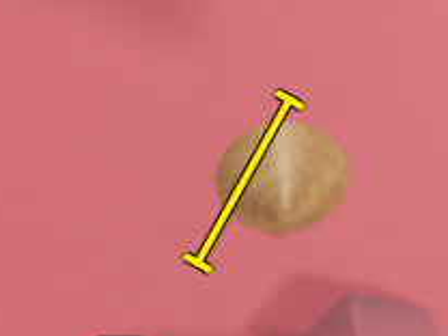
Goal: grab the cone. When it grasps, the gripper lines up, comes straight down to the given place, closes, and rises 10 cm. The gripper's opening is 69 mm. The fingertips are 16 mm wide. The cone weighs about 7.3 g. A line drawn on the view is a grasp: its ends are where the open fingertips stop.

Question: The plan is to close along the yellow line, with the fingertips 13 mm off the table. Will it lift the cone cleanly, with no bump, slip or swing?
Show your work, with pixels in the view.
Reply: Open fingertips: (197, 263) and (289, 99)
Way in: clear.
The fingers overlap it by 2 mm from their tips.
They meet a corner or a slope.
That's too steep for friction to hold.
Answer: No
